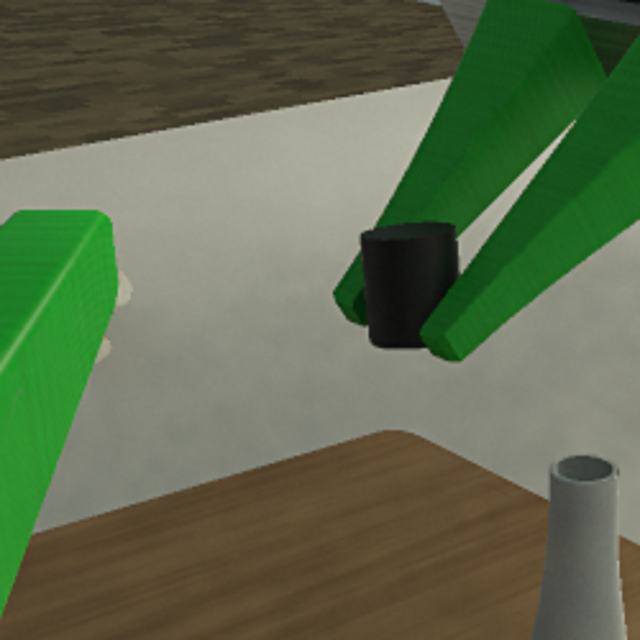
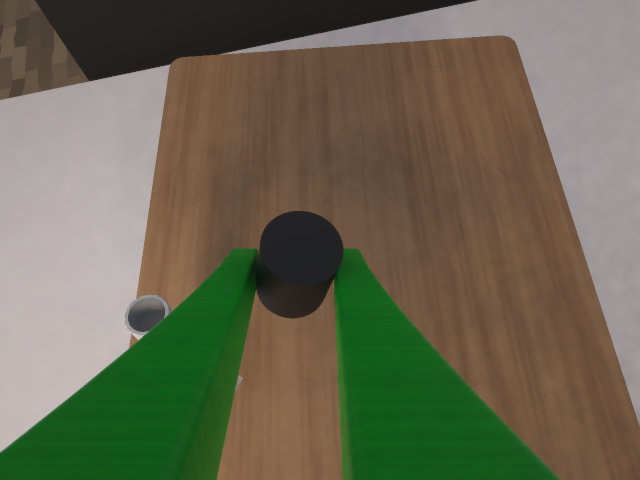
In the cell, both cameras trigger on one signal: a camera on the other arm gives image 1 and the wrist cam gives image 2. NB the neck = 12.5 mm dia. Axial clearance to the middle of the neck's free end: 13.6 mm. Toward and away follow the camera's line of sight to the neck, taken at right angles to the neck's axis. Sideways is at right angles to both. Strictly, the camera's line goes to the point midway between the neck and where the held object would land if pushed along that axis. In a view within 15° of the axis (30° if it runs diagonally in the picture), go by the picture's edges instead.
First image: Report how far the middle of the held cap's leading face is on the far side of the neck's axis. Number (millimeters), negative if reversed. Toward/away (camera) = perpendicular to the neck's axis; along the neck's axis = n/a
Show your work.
The first image: leading end at [417, 338], neck at [584, 468]
The second image: leading end at [291, 284], neck at [146, 314]
Let g be the gap along the axis, d the offset away from the first image's camera, and s the offset to the right in the first image
s ≈ -31.1 mm
In the first image it looks 23.3 mm out along the axis: 0.9 g + 0.43 d + 0.02 s = 23.3
In the second image it looks -17.2 mm out along the axis: 0.49 g - 0.87 d + 0.01 s = -17.2
Solving: g = 13.6 mm, d = 27.1 mm
Final answer: +27.1

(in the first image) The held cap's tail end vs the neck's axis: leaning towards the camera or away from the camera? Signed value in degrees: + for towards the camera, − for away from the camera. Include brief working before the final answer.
If it were straight, the held cap would be seen about 69° from end-on
It's seen about 77° from end-on
Its tail end leans 77 - 69 = 8° away from the camera, so its leading end points towards the camera
Final answer: -8

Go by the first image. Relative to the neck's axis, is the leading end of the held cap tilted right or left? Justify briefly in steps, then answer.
Leading end at [417, 338]
20 mm back along its center line: [408, 235]
If it were straight, that would be at [417, 238]
The difference has a component of 10.2 px left
At about 5.3 px/mm, that's 10.2 / 5.3 = 1.9 mm
Its tail end leans asin(1.9 / 20) = 5° that way, so its leading end points right
Final answer: Right

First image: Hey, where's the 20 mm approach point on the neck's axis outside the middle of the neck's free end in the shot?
[587, 363]

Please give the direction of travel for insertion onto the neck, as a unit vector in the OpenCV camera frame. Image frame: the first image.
[-0.02, 0.96, 0.27]

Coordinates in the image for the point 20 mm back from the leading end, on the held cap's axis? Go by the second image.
[301, 248]

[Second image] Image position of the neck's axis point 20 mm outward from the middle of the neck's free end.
[119, 283]

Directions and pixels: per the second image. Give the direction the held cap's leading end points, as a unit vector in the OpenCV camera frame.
[-0.17, 0.48, 0.86]

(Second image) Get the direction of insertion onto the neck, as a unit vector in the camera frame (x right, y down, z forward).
[0.00, 0.52, 0.86]

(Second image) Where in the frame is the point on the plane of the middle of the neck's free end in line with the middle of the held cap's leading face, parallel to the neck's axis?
[294, 305]

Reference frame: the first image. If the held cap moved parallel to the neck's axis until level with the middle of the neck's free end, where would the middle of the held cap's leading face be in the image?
[417, 404]

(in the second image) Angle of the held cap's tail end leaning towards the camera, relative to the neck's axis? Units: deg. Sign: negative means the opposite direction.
+6

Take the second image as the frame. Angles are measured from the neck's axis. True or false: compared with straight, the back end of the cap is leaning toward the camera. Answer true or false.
true
